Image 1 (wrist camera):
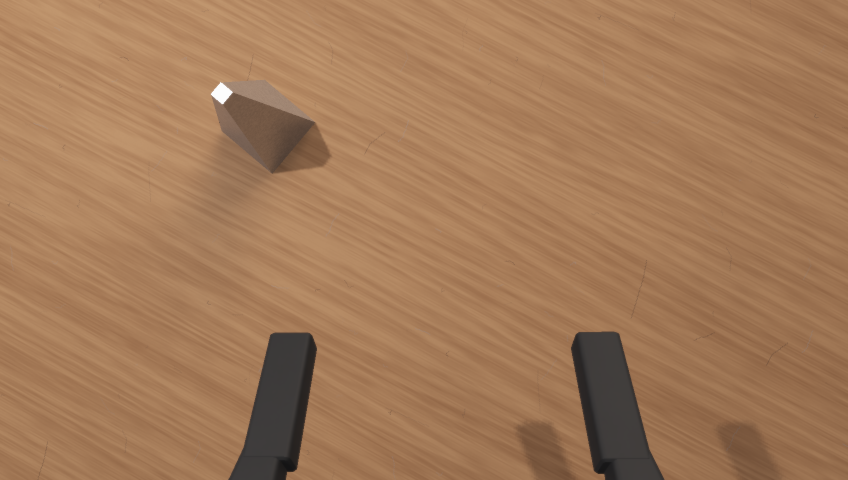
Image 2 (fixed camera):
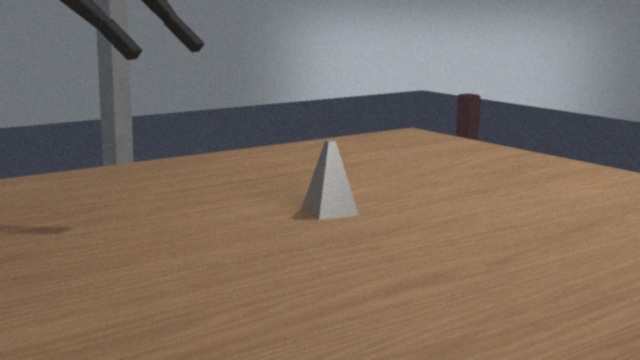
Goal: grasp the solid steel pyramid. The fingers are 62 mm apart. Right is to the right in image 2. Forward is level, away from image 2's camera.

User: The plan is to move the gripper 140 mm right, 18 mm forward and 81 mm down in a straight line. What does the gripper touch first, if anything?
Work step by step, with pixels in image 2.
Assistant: Path of the gripper's tip: (168, 51) to (377, 168)
Height above the table: 119 mm to 38 mm
Nothing is in the way.
Answer: Nothing
